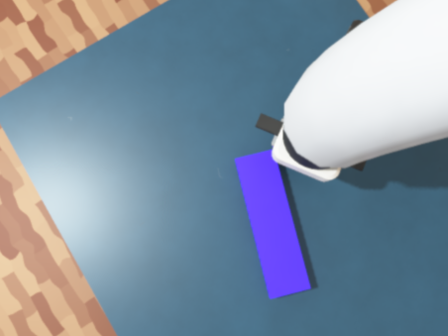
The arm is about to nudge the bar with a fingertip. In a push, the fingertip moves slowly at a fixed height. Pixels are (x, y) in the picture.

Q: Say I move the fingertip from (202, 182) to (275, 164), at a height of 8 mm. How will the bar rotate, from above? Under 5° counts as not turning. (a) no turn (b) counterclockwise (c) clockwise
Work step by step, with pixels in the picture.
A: In the picture, it goes mostly right.
The center of mass is at (271, 222).
The push's line passes above the center of mass.
Pushing right, above the center of mass, turns it clockwise.
Answer: c
